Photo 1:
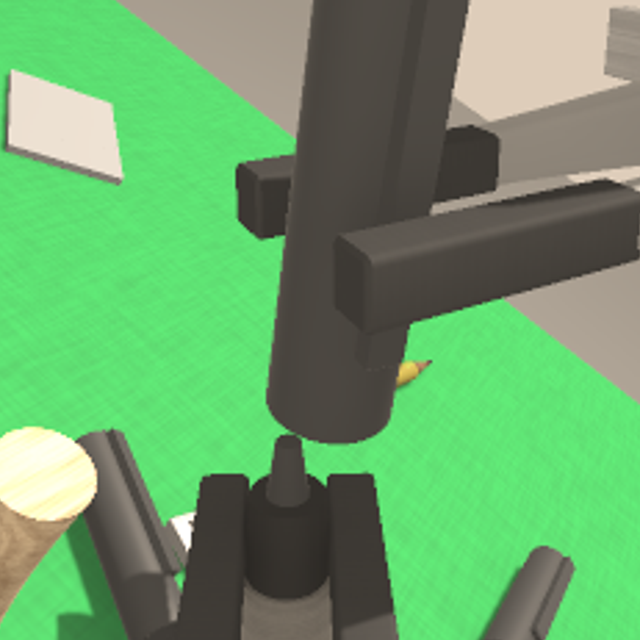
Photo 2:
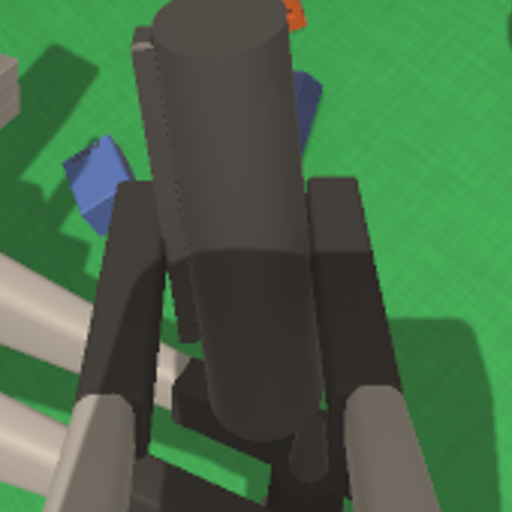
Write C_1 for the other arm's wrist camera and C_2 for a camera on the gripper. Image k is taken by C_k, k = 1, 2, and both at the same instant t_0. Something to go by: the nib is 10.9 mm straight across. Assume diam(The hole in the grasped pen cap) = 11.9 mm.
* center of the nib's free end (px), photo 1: (288, 441)
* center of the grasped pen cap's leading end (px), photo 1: (328, 404)
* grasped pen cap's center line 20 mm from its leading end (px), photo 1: (351, 249)
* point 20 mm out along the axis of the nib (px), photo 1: (289, 289)
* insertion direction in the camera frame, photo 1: [-0.02, 0.97, 0.25]
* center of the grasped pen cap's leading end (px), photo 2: (266, 388)
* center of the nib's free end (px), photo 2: (312, 422)
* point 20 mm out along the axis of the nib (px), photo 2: (323, 302)
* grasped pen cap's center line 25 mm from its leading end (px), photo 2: (247, 235)
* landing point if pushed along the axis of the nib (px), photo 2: (263, 435)
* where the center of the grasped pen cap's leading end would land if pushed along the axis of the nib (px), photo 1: (327, 465)

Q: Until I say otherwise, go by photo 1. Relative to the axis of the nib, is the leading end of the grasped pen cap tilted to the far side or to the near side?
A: far side

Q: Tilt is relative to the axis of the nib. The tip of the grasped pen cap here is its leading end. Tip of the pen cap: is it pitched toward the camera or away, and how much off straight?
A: Away, 7°

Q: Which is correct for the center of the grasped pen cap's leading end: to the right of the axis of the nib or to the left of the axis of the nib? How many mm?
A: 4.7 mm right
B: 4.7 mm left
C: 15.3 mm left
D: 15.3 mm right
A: A

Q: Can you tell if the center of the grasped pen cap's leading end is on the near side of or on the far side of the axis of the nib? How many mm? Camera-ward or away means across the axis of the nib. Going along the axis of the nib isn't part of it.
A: 5.0 mm to the near side

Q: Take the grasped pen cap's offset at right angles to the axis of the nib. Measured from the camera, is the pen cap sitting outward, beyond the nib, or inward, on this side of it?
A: Inward

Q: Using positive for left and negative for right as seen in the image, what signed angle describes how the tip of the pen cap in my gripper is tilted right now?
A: 6°

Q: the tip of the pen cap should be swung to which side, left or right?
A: right

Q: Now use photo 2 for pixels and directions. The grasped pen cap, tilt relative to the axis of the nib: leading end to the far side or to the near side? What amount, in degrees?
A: 3 degrees to the far side

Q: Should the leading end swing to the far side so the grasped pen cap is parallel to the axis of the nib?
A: no
